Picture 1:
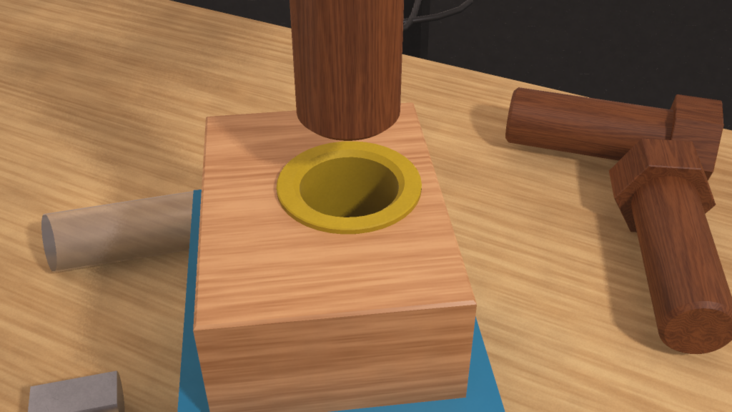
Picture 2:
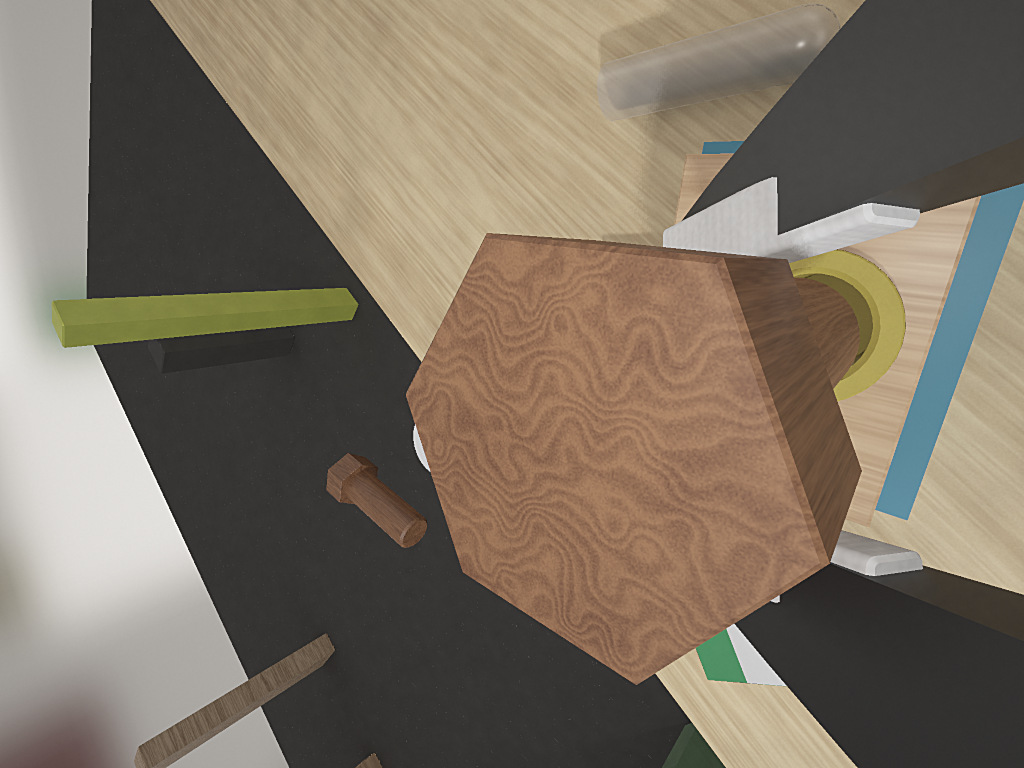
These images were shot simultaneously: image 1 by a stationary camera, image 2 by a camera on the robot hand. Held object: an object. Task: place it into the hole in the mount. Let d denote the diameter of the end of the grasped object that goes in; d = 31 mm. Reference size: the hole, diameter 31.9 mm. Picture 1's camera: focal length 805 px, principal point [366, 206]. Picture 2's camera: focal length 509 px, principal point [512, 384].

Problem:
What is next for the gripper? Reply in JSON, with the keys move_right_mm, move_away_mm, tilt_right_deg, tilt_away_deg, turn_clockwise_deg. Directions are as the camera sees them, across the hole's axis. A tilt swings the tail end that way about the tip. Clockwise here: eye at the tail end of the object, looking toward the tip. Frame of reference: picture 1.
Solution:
{"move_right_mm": -0.3, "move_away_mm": -0.1, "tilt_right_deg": 0, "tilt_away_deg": 0, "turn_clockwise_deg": 0}
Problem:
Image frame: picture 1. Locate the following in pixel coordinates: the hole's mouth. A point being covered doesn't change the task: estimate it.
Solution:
[349, 181]
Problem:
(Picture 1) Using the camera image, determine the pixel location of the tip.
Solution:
[348, 115]
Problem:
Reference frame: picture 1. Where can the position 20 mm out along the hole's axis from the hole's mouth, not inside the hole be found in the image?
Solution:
[347, 129]
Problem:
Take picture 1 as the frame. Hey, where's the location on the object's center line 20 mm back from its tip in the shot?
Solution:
[347, 55]
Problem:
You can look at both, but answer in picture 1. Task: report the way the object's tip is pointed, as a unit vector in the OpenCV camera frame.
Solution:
[0.00, 0.78, 0.63]
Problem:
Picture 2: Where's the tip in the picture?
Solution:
[788, 338]
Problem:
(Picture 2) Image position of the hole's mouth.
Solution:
[806, 328]
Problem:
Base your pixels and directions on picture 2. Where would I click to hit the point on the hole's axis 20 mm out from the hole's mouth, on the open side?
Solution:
[791, 335]
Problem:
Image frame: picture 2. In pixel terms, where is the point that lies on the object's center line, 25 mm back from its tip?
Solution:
[764, 350]
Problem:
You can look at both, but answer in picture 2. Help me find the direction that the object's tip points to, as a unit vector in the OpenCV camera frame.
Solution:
[0.63, -0.18, 0.76]
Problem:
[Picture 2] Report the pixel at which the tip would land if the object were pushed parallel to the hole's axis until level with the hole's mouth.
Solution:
[807, 328]
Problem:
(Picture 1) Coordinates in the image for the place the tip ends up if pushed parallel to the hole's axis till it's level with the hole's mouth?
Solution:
[349, 181]
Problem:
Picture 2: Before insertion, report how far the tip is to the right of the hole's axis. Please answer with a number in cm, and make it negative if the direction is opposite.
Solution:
0.0
